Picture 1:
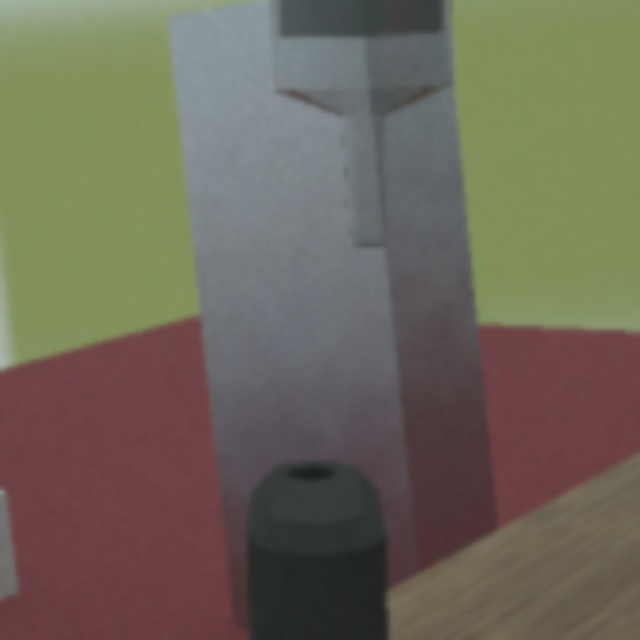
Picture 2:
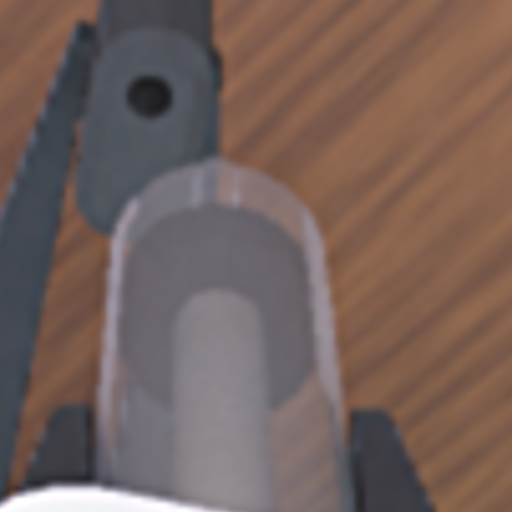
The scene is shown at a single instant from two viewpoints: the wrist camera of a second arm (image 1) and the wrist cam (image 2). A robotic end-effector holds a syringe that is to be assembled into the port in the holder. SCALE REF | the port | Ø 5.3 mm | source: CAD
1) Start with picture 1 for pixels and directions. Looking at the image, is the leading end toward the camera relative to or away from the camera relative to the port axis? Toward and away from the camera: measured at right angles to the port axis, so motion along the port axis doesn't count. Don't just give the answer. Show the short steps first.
Picture 1: leading end at (366, 245), port at (312, 473)
Picture 2: leading end at (215, 174), port at (149, 97)
Let g be the gap along the axis, d the offset away from picture 1's camera, and s the offset to the right in picture 1
s ≈ 6.5 mm
In picture 1 it looks 23.8 mm out along the axis: 0.96 g + 0.27 d - 0.01 s = 23.8
In picture 2 it looks 7.1 mm out along the axis: 0.42 g - 0.9 d + 0.14 s = 7.1
Solving: g = 23.7 mm, d = 4.2 mm
So: Away

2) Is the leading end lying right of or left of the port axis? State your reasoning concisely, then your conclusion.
Leading end at (366, 245), port at (312, 473)
Gap along the axis ≈ 23.6 mm
Pushed straight in, it lands at (372, 462)
Its miss has a component of 60.5 px right
Scale that way ≈ 9.36 px/mm
Offset = 60.5 / 9.36 = 6.5 mm
So: Right
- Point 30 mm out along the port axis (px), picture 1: (304, 191)
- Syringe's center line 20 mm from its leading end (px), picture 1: (362, 59)
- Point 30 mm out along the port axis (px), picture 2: (142, 229)
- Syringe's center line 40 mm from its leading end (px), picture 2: (220, 409)
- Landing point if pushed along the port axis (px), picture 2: (213, 75)
